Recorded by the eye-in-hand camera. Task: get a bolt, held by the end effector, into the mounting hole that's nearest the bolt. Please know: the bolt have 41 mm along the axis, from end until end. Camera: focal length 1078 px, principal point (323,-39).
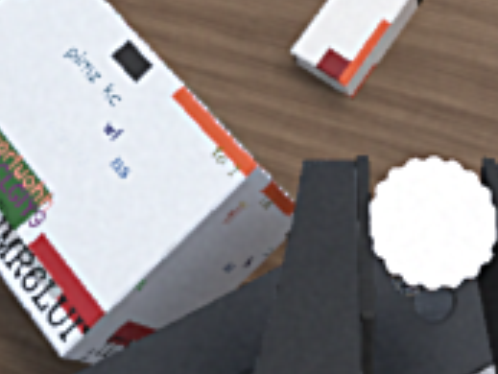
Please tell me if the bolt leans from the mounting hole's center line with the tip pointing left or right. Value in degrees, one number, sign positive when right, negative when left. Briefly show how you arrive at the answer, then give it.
Tip at (408,275)
30 mm back along its center line: (425,238)
If it were straight, that would be at (380,236)
The difference has a component of 44.8 px right
At about 8.2 px/mm, that's 44.8 / 8.2 = 5.5 mm
Its tail end leans asin(5.5 / 30) = 11° that way, so its tip points left
Answer: -11

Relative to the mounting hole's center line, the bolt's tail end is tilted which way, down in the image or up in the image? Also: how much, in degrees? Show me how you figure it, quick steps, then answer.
Tip at (408,275)
30 mm back along its center line: (425,238)
If it were straight, that would be at (380,236)
The difference has a component of 2.4 px down in the image
At about 8.36 px/mm, that's 2.4 / 8.36 = 0.3 mm
Its tail end leans asin(0.3 / 30) = 1° that way, so its tip points up in the image
Answer: down, 1°

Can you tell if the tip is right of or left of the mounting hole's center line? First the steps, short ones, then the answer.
Tip at (408,275), mounting hole at (432,299)
Gap along the axis ≈ 26.2 mm
Pushed straight in, it lands at (427,299)
Its miss has a component of 5.1 px left
Scale that way ≈ 5.95 px/mm
Offset = 5.1 / 5.95 = 0.9 mm
Answer: left

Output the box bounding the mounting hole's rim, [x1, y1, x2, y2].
[412, 279, 451, 319]

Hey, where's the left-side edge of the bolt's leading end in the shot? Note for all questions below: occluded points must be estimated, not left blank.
(389,275)

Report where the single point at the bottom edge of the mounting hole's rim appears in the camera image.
(432,319)

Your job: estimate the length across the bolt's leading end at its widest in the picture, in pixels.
41 px

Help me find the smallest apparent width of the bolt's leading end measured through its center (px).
39 px

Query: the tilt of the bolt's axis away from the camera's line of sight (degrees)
9°

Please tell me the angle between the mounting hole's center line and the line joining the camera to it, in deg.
9°

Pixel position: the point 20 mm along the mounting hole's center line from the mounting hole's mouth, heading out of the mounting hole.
(419,281)

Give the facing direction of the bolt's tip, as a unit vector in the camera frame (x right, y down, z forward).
[0.01, 0.41, 0.91]

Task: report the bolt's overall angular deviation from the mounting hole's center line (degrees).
11°
